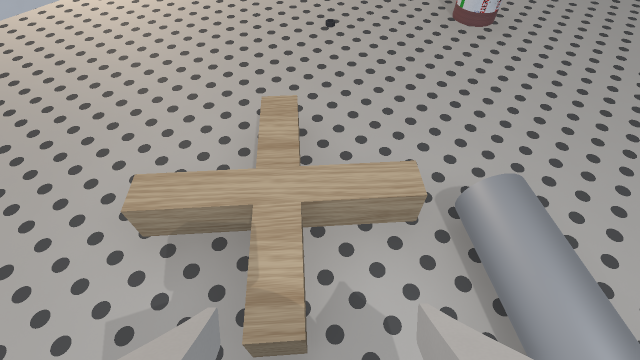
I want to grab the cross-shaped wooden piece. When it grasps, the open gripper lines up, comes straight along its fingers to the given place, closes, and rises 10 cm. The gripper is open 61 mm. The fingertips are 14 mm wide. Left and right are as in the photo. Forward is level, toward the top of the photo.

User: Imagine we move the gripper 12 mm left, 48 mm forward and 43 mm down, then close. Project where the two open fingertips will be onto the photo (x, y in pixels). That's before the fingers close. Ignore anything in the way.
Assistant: (235, 248) and (355, 246)

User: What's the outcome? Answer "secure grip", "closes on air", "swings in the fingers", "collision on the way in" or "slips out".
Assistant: secure grip
